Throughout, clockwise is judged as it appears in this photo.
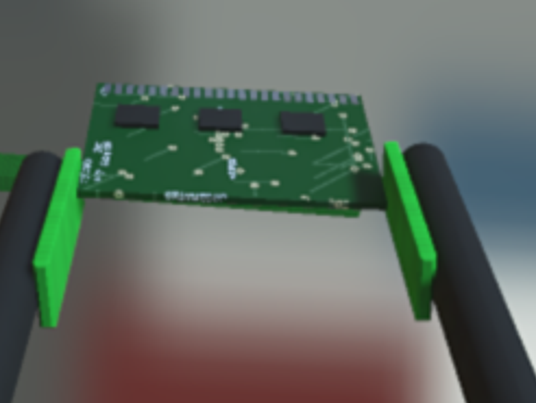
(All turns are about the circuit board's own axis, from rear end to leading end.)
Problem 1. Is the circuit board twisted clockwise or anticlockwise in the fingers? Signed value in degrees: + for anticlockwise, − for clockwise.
-4.5
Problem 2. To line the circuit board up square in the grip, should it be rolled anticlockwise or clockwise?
anticlockwise
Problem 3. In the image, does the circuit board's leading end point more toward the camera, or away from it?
away
